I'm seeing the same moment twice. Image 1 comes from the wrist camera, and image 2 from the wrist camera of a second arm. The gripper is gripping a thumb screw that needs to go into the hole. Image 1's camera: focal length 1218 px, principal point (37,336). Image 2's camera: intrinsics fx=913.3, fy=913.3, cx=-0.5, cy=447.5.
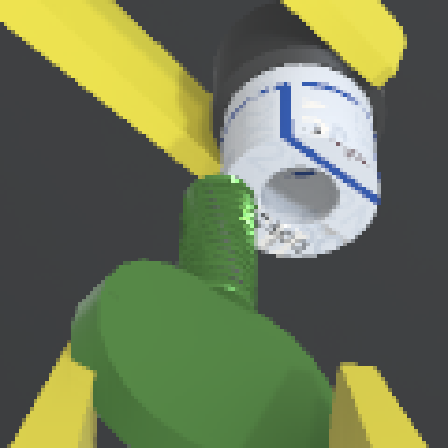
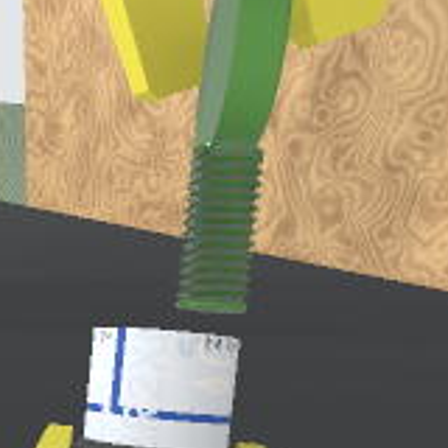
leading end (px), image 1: (219,201)
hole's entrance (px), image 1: (298,198)
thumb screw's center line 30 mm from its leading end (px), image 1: (209,412)
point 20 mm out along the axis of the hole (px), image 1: (301,329)
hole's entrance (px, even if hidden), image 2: (166,334)
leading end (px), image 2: (210,309)
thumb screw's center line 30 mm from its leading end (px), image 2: (241,28)
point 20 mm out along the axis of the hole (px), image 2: (184,163)
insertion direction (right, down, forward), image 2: [-0.09, 0.99, 0.09]
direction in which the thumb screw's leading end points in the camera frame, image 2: [-0.09, 0.99, 0.09]
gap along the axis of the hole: 2.7 mm
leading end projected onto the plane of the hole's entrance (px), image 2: (207,334)
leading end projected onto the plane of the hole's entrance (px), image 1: (220,185)
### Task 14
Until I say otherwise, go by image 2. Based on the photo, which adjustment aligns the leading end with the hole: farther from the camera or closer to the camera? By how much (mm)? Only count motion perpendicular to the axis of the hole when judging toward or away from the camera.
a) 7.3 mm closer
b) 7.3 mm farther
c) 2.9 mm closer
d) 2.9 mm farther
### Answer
b
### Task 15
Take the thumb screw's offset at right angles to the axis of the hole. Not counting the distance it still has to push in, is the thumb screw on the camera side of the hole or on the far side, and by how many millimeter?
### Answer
On the camera side, 7.3 mm.
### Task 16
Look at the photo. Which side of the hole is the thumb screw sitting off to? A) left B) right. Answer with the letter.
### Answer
B
